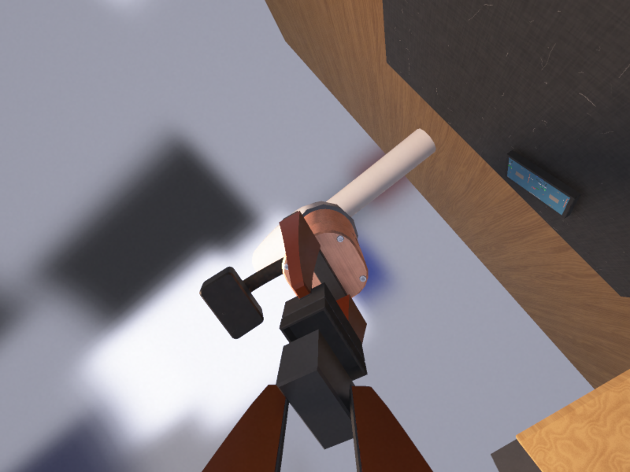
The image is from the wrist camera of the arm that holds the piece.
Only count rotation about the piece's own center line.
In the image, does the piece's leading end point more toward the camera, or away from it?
Away
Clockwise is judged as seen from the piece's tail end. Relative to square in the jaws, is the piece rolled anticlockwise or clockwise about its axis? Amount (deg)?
Anticlockwise, 30 deg
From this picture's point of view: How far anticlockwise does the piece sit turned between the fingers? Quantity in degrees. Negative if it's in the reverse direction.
30
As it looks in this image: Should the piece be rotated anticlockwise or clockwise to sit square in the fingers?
Clockwise
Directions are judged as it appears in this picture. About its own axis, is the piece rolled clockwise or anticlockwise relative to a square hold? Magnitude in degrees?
Anticlockwise, 30 deg
